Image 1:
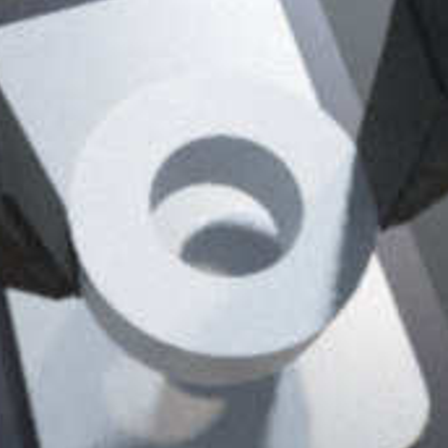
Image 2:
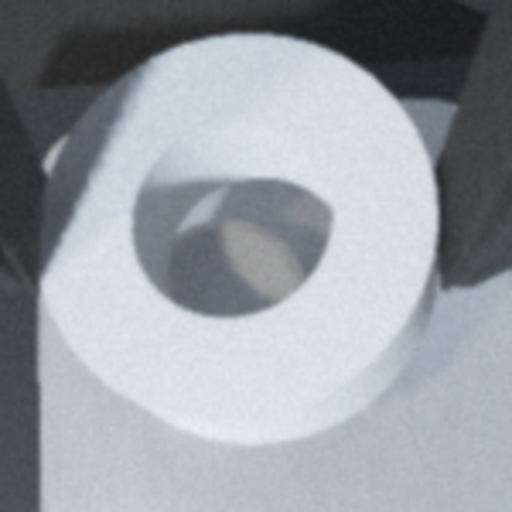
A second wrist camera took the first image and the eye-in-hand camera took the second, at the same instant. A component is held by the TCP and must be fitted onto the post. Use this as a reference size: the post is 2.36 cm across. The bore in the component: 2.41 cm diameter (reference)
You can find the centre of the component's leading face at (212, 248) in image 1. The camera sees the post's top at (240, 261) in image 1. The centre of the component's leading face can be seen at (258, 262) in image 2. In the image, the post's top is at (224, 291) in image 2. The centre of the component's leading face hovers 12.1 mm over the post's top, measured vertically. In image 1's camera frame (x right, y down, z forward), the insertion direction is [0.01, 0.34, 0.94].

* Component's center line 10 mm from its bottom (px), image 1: (220, 225)
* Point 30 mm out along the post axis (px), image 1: (239, 202)
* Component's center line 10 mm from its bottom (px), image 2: (243, 239)
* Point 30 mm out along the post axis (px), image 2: (214, 216)
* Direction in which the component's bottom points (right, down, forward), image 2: [0.18, 0.30, 0.94]
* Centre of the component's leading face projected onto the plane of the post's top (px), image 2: (258, 289)
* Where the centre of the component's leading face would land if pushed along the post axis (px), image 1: (214, 268)

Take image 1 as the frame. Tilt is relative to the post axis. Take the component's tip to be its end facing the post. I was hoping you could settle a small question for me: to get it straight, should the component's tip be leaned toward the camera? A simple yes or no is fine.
No

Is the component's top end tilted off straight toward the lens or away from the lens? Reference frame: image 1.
Away from the lens, 3 degrees.

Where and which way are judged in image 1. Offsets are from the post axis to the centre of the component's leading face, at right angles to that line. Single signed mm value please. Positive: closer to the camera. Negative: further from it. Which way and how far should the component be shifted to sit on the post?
-1.1

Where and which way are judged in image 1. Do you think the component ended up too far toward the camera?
Yes

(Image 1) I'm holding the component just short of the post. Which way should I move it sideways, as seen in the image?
Right.

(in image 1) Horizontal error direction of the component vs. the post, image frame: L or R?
L

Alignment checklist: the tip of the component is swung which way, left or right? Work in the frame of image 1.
left
